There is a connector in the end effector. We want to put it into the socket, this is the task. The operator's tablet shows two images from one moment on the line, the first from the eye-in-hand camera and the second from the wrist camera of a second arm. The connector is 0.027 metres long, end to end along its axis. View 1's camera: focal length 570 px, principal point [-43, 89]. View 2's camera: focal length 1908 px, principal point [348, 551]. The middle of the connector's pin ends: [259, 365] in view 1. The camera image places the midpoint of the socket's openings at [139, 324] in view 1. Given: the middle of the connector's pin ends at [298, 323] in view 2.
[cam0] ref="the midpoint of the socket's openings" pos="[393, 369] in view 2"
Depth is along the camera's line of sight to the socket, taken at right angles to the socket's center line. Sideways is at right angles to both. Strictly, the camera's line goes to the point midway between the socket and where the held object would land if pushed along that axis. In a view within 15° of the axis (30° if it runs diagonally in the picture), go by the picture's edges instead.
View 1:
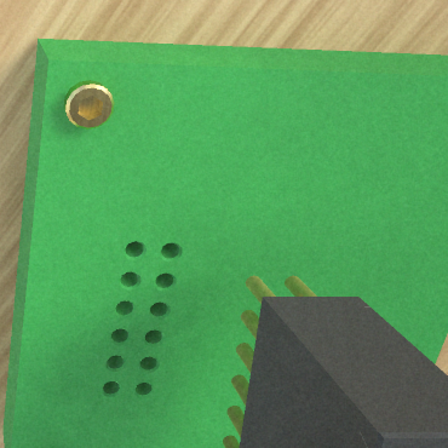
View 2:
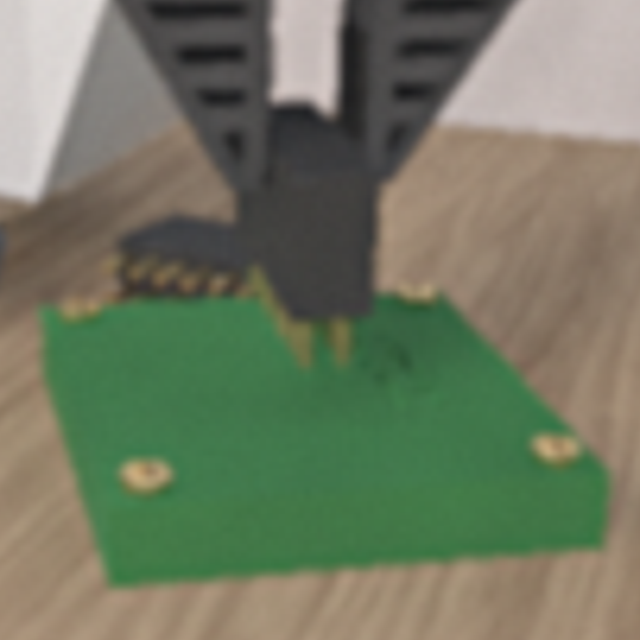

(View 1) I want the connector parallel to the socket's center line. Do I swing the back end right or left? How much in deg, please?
left, 3°
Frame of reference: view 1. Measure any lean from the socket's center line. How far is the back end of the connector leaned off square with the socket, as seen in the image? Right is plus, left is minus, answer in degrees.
3°
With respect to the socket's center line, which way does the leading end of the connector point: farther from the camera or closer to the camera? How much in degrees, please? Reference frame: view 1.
farther, 4°
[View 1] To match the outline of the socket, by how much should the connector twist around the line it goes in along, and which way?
Clockwise, 2°.
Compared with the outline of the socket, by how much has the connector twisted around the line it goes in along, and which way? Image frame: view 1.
Anticlockwise, 2°.
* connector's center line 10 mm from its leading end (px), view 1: [302, 425]
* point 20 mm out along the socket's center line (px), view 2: [399, 231]
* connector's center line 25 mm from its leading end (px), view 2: [306, 147]
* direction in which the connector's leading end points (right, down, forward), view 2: [-0.05, 0.86, 0.50]
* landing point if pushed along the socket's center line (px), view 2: [297, 376]
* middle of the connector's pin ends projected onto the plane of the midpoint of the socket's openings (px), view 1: [234, 324]
